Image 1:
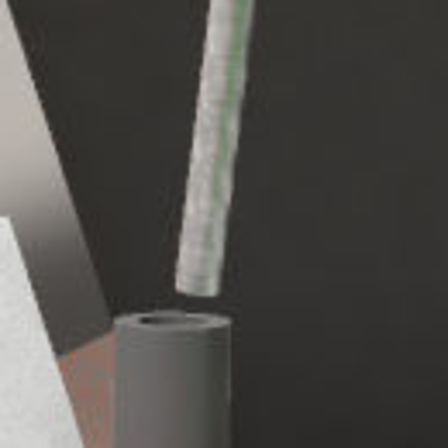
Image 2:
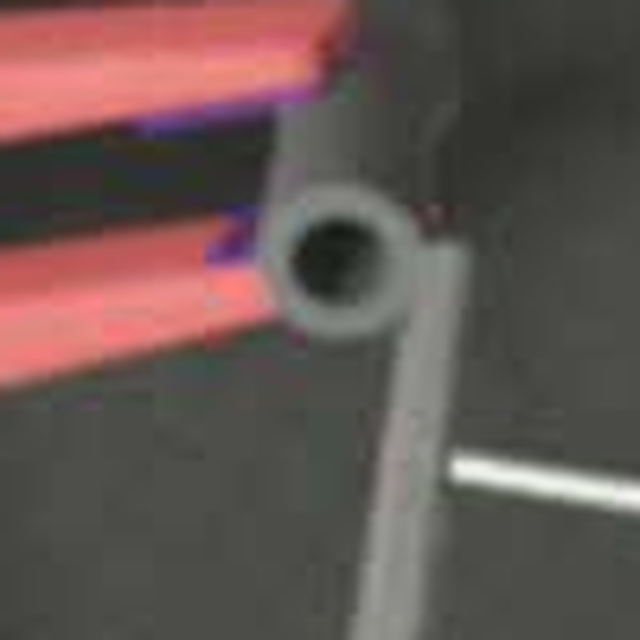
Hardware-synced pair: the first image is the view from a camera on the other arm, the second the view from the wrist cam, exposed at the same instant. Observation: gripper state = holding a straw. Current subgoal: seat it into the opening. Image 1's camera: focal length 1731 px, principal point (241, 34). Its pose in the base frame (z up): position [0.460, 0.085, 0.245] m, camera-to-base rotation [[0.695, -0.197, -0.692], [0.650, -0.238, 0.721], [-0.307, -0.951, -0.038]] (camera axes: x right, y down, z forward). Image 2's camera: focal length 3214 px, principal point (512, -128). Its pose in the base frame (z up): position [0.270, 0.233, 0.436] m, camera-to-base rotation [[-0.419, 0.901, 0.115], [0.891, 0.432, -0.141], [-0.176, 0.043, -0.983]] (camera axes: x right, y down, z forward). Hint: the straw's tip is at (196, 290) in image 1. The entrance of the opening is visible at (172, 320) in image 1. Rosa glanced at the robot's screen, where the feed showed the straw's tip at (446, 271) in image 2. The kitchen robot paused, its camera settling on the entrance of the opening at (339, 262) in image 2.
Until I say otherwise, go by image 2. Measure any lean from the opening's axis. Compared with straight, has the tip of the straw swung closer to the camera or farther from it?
closer
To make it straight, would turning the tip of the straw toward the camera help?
No
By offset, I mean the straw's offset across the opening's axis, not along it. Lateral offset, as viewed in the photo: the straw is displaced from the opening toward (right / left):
Right
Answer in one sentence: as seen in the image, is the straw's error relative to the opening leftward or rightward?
Its error is rightward.
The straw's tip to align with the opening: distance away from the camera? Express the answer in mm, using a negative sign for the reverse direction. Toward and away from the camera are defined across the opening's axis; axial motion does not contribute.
+1.3
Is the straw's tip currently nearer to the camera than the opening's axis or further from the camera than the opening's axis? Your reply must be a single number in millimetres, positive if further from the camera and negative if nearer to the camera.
-1.3
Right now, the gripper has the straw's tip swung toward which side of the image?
Right
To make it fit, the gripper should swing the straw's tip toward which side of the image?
Left
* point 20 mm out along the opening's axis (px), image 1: (176, 126)
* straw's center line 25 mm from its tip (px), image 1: (225, 60)
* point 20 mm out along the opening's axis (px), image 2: (320, 397)
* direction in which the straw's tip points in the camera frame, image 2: [0.06, -0.45, 0.89]
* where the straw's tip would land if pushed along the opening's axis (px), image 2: (447, 257)
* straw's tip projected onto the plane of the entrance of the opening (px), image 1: (196, 311)
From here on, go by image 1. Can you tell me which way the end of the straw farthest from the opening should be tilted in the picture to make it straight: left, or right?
Left
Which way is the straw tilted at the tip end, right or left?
Left
